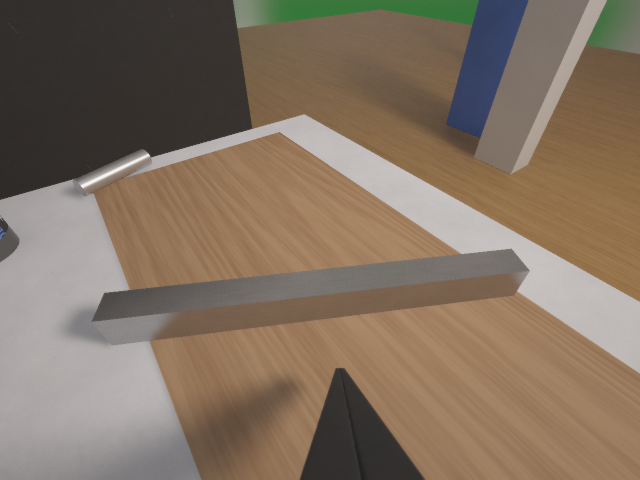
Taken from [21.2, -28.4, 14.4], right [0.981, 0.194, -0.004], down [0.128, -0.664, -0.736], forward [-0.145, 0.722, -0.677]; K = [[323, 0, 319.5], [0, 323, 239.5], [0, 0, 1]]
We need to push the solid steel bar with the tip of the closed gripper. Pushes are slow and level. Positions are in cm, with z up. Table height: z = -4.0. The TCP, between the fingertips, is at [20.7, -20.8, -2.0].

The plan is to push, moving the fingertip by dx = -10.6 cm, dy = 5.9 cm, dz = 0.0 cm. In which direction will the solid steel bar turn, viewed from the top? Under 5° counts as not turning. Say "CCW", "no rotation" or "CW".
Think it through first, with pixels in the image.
The push goes from [339, 374] to [201, 264].
In the image, it goes mostly left.
The center of mass is at [323, 294]. Projected to the push's height, it's at [323, 287].
The push's line passes below the center of mass.
Pushing left, below the center of mass, turns it clockwise.
Answer: CW
